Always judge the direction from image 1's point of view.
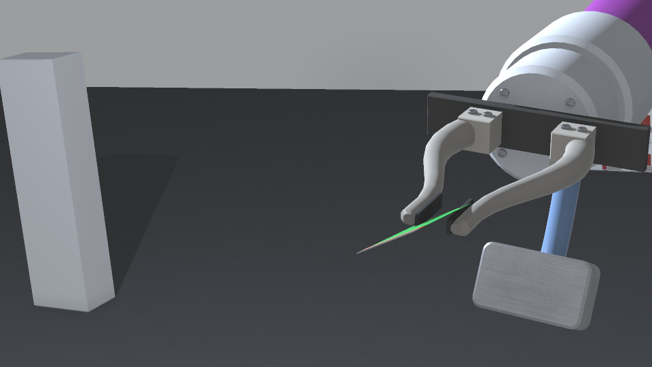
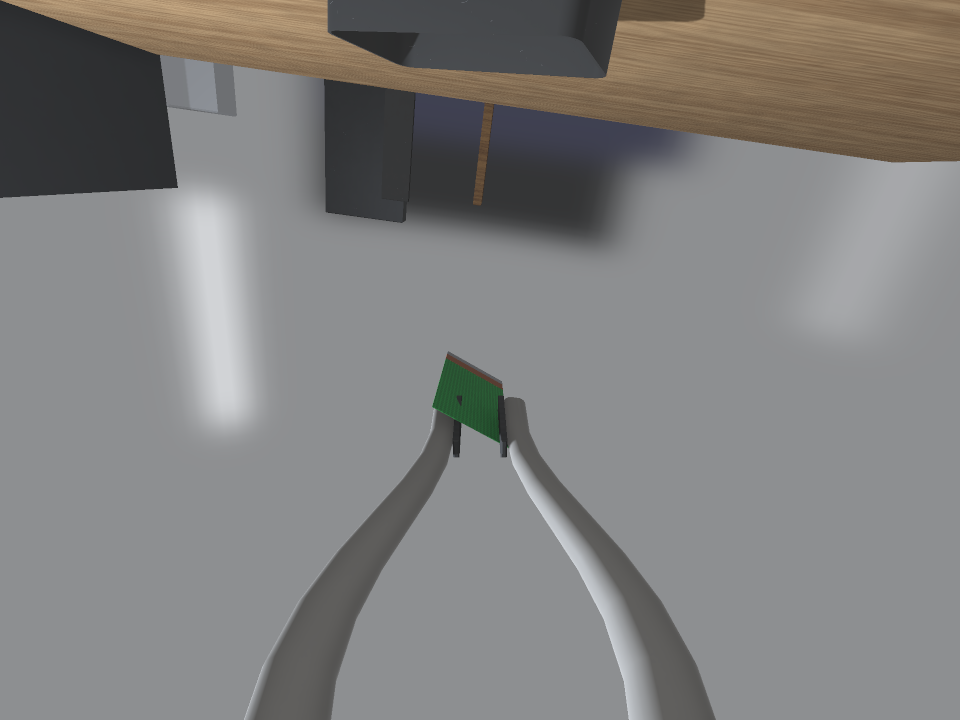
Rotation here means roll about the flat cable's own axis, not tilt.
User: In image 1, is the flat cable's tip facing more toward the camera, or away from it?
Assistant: toward
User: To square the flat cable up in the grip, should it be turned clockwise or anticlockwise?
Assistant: clockwise
